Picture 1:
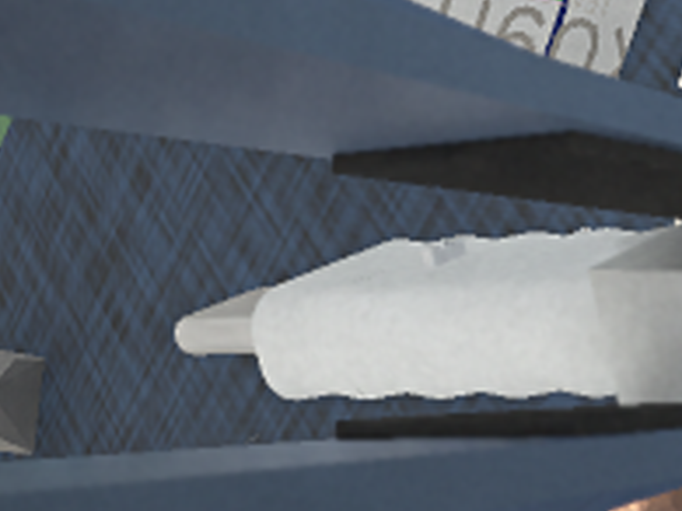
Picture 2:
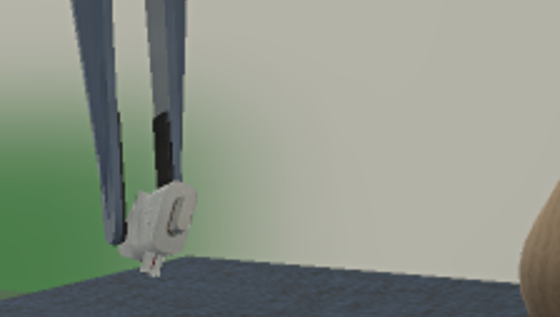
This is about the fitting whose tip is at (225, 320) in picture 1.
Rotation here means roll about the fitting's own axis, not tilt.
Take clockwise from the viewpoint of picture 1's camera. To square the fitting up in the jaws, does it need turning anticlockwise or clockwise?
clockwise
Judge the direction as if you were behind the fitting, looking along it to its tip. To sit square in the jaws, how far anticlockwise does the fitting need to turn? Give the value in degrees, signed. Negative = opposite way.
-19.9
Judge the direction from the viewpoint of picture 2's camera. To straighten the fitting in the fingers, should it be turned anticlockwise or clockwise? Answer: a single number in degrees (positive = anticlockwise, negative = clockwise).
19.9
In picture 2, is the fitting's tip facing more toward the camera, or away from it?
toward
